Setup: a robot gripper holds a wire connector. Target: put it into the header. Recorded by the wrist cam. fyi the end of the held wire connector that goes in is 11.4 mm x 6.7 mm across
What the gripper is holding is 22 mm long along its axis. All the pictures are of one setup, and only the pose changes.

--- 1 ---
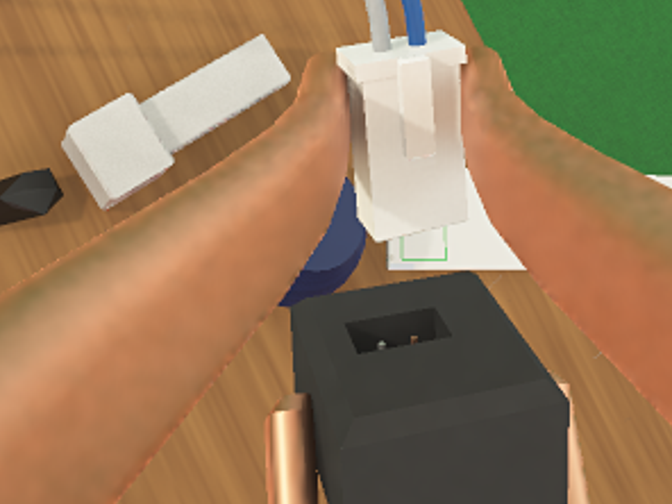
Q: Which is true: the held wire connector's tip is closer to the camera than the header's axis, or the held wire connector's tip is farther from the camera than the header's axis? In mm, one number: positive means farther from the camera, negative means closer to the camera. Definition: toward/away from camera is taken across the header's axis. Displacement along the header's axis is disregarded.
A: -2
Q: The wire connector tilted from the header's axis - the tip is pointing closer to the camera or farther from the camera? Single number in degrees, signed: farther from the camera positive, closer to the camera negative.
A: 1
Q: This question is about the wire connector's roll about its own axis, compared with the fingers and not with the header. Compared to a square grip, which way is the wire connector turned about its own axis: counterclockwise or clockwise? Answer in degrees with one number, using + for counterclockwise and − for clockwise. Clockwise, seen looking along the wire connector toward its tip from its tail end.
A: 19

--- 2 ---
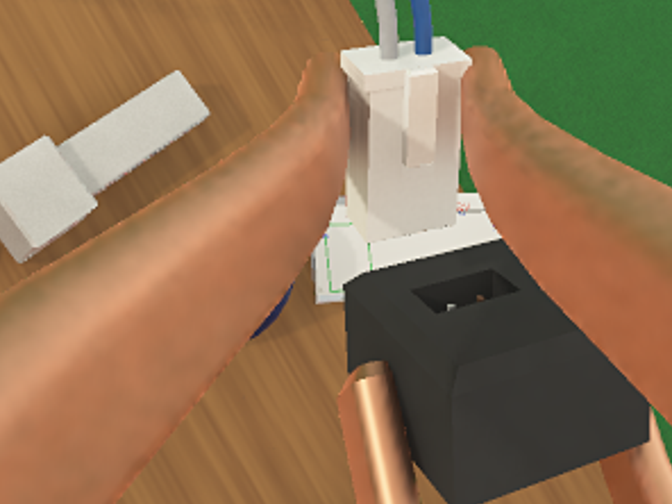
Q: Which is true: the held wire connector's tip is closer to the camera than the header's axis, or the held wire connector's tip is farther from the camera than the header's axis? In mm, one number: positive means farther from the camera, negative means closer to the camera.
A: -4
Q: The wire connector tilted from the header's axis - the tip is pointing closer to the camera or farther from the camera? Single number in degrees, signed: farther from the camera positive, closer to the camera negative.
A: 9
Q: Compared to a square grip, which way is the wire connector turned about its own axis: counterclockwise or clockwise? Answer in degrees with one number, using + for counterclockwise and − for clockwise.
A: 23

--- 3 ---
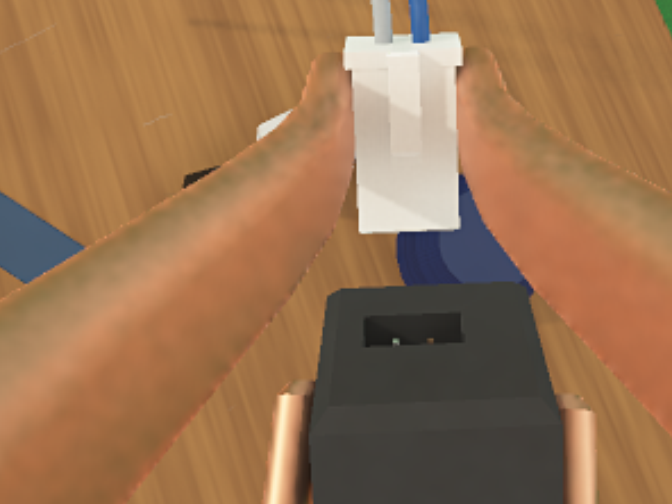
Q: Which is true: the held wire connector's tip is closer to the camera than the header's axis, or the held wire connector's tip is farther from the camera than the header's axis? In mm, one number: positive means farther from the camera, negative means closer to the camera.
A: 0
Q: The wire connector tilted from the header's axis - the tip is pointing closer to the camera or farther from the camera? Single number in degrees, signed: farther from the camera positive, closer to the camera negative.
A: 0
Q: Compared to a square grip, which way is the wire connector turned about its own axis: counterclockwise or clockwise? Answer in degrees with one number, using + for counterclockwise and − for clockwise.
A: 0

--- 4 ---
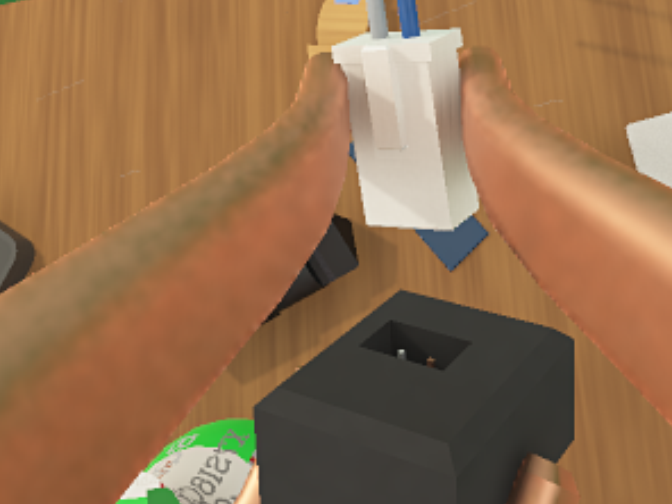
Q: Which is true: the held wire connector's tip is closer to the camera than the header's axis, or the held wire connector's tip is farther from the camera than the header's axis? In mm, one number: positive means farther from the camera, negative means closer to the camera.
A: -2
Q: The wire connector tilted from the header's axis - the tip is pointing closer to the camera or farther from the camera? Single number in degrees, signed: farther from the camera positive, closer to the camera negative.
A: -4
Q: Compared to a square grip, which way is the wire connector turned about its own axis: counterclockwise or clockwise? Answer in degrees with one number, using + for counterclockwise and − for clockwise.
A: -31
